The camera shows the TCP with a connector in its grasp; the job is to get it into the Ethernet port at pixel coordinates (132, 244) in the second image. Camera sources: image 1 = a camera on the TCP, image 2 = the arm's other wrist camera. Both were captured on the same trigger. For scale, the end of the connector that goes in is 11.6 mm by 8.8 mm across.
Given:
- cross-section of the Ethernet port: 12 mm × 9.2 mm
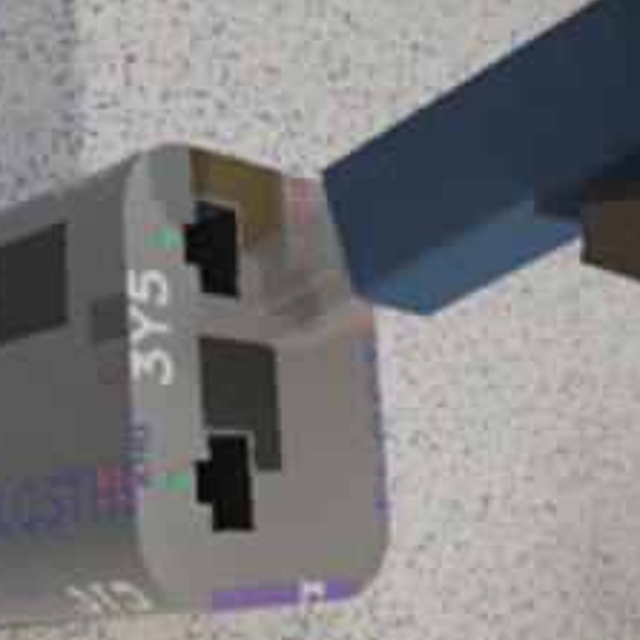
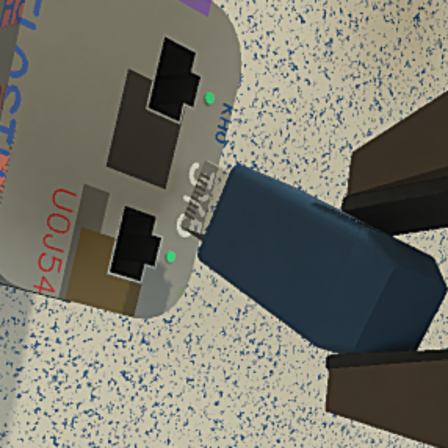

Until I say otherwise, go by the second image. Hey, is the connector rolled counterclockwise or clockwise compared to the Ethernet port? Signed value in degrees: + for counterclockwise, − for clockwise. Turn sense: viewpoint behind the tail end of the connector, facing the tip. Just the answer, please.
0
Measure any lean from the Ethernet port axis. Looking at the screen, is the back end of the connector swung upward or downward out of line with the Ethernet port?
downward
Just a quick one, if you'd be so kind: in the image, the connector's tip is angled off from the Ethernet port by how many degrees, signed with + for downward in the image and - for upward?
-13°
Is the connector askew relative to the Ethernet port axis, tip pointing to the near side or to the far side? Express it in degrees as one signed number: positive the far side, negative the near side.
9
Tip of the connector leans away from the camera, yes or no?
Yes
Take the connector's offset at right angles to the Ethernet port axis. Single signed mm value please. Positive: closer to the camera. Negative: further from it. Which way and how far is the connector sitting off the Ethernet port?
-6.2
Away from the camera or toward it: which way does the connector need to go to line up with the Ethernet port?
toward
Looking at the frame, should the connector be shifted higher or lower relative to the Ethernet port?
Lower
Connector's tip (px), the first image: (270, 304)
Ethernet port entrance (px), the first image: (218, 249)
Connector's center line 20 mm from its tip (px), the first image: (408, 225)
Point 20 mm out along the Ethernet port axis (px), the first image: (336, 211)
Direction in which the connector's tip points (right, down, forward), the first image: [-0.79, 0.38, 0.48]
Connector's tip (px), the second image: (207, 199)
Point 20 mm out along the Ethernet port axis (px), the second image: (197, 254)
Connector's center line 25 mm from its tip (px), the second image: (278, 242)
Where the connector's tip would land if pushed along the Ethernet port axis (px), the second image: (165, 196)
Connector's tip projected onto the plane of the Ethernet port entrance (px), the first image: (195, 324)
